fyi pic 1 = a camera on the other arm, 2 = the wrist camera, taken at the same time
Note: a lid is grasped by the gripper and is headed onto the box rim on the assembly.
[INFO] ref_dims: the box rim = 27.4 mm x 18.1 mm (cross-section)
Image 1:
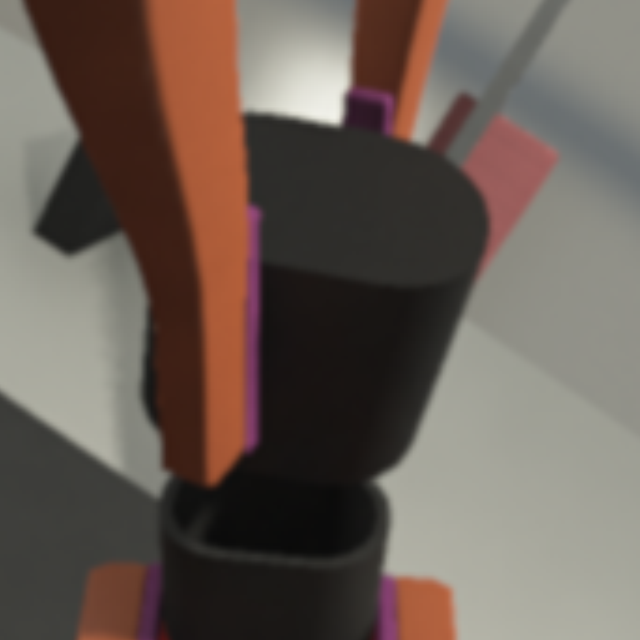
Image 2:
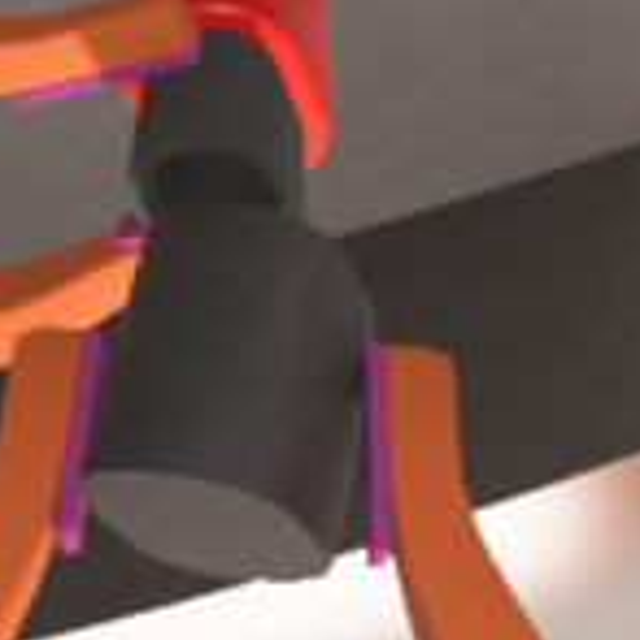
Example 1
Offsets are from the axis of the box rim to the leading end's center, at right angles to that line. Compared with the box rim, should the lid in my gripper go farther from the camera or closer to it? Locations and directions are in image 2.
It should go farther from the camera.

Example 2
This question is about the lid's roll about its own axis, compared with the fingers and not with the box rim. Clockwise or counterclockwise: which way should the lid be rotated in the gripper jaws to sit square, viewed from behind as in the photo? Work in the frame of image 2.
Clockwise

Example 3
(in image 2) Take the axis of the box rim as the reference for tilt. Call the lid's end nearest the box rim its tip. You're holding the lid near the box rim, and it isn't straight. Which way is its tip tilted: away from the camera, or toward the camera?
toward

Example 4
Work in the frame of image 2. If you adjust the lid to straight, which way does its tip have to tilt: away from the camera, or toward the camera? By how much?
Away from the camera, 11 degrees

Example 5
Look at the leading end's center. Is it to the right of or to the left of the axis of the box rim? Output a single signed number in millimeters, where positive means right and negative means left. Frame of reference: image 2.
5.6

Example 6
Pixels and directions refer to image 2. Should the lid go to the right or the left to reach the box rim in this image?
The left
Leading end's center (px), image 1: (280, 397)
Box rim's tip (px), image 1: (275, 507)
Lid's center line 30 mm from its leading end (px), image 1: (325, 197)
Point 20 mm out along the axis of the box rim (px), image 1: (283, 369)
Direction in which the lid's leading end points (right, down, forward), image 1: [-0.13, 0.64, 0.76]
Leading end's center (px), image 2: (262, 280)
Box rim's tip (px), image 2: (217, 220)
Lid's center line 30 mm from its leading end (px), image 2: (208, 527)
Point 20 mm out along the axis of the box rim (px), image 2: (208, 351)
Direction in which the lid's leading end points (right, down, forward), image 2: [0.19, -0.79, 0.59]
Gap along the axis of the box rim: 11.5 mm
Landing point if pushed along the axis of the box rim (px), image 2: (265, 207)
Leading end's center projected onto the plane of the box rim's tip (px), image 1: (276, 472)

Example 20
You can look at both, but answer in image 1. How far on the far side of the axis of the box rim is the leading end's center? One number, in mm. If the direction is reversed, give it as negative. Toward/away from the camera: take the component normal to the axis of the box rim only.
6.2
